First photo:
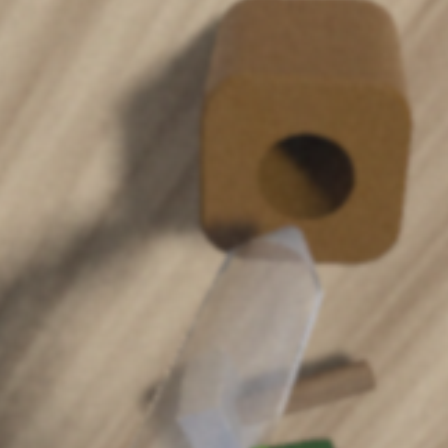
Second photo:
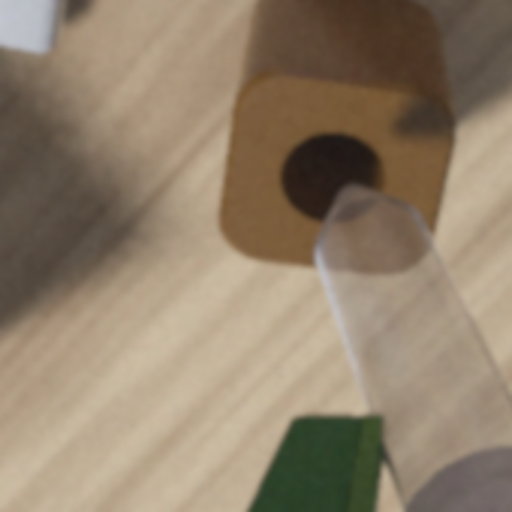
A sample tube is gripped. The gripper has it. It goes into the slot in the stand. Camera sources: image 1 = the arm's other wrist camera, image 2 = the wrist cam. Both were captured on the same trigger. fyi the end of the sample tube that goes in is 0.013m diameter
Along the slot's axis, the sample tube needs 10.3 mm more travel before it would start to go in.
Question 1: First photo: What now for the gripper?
Swing the sample tube's rear end 11° right, pivoting on its tip. Move the sample tube 1.9 mm right and 3.4 mm towards the camera. Then push it straight in.

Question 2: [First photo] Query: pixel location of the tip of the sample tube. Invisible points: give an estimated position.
(290, 236)

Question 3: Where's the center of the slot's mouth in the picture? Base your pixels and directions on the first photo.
(306, 177)

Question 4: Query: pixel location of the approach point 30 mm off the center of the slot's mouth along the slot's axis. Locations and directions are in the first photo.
(303, 300)

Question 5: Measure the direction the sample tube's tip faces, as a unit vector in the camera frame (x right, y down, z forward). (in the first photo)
[0.30, -0.49, 0.82]

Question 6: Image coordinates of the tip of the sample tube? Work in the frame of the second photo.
(351, 196)

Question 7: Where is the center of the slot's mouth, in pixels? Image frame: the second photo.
(333, 178)

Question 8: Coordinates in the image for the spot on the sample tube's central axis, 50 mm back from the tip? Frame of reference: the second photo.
(468, 472)

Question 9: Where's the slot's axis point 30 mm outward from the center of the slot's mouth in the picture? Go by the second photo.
(330, 312)

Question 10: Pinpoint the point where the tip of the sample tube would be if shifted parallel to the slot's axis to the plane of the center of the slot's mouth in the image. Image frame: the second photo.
(351, 157)

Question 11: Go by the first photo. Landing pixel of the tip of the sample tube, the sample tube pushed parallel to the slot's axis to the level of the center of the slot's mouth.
(291, 198)

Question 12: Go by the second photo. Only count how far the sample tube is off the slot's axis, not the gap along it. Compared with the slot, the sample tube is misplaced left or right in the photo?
Right

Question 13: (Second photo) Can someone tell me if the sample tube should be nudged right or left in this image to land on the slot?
It should be nudged left.
